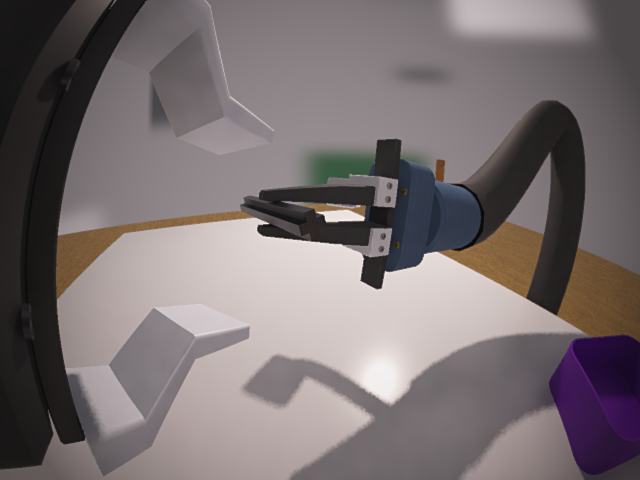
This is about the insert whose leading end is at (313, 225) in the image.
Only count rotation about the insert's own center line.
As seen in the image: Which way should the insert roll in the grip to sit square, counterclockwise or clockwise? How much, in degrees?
20° clockwise
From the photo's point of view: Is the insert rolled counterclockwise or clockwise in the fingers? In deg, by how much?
20° counterclockwise
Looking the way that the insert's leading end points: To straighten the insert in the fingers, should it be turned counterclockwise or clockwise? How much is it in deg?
20° counterclockwise
